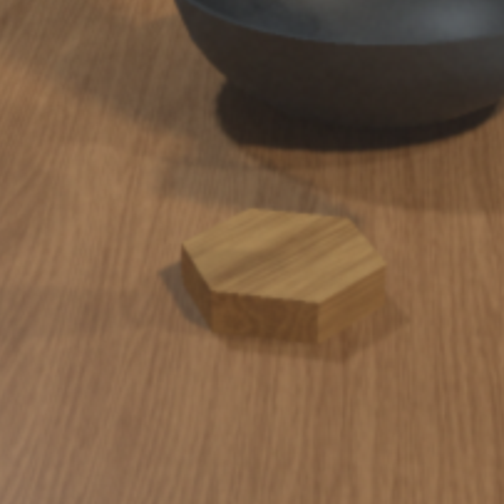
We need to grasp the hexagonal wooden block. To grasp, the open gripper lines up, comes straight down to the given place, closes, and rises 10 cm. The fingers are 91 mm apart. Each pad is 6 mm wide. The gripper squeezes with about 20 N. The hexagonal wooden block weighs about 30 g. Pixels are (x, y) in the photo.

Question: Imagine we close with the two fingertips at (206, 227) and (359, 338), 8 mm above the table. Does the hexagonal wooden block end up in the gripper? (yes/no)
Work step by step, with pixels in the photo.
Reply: Way in: clear.
The fingers overlap it by 8 mm from their tips.
Width at the pads: 63 mm
Once gripped, the pads press on it about 15° from head-on.
Weight: about 30 g
Center of mass: (282, 273), 4 mm horizontally from the middle of where it's gripped
The pads can hold that.
Answer: yes
